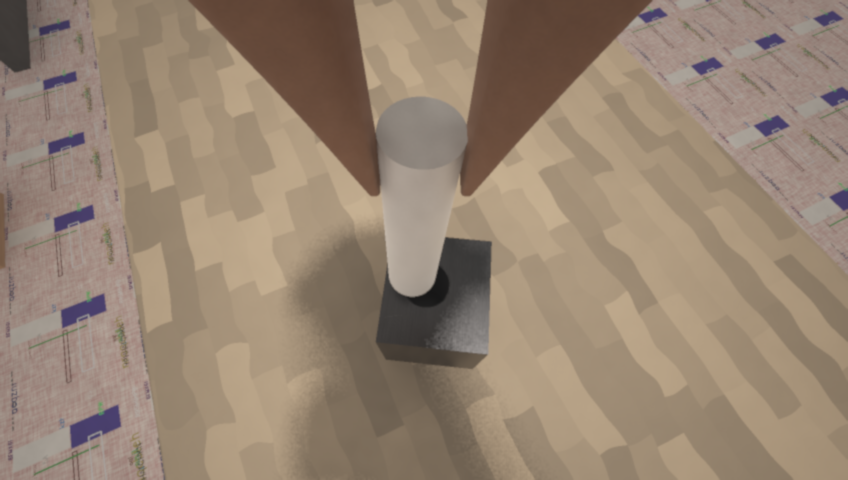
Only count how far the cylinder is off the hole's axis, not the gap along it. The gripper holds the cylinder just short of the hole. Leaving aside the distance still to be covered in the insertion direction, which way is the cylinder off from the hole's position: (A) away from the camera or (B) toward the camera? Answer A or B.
A

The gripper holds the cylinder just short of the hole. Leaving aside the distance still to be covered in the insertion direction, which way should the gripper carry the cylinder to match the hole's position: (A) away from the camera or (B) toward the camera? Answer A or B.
B

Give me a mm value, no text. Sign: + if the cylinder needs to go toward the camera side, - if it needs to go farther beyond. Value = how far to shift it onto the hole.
2.9

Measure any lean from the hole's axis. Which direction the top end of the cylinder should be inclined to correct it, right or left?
It should be inclined to the left.

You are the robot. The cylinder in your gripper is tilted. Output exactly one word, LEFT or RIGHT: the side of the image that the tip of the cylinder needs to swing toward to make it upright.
RIGHT

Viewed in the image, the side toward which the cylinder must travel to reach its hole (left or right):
Right
